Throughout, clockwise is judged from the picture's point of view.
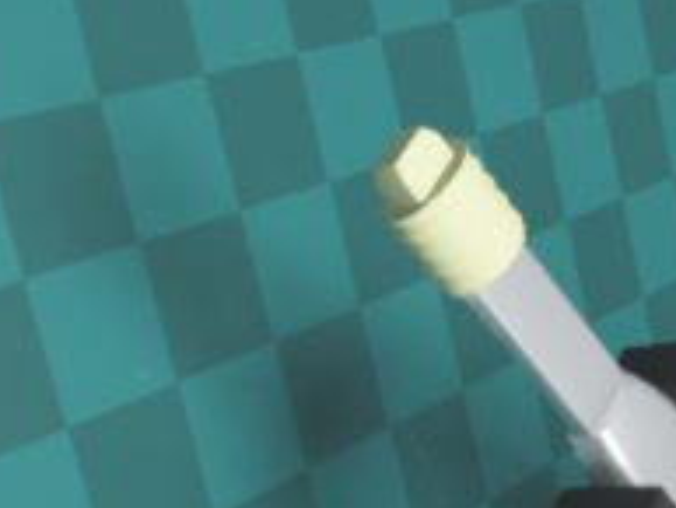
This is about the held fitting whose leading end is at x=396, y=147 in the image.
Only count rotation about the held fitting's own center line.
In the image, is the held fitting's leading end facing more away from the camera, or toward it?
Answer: toward
